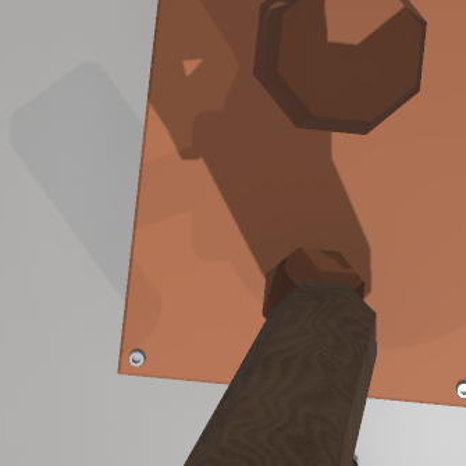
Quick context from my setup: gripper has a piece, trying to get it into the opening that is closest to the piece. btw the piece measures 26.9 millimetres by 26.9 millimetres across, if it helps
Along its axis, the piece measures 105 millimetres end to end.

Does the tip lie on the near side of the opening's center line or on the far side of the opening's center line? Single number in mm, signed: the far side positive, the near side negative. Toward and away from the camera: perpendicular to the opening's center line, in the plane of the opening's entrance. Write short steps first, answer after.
Tip at [324, 332], opening at [313, 298]
Gap along the axis ≈ 19.9 mm
Pushed straight in, it lands at [330, 308]
Its miss has a component of 4.8 px to the far side
Scale that way ≈ 3.61 px/mm
Offset = 4.8 / 3.61 = 1.3 mm
Final answer: 1.3

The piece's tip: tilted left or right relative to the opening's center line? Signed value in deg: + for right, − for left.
3

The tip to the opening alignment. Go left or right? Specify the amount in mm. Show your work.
Tip at [324, 332], opening at [313, 298]
Gap along the axis ≈ 19.9 mm
Pushed straight in, it lands at [330, 308]
Its miss has a component of 19.1 px right
Scale that way ≈ 3.59 px/mm
Offset = 19.1 / 3.59 = 5.3 mm
Final answer: Left, 5.3 mm

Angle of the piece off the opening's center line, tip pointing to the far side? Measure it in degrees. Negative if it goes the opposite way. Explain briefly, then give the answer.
If it were straight, the piece would be seen about 19° from end-on
It's seen about 25° from end-on
Its back end leans 25 - 19 = 6° to the far side, so its tip points to the near side
Final answer: -6
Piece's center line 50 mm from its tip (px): [282, 440]
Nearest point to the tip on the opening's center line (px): [305, 321]
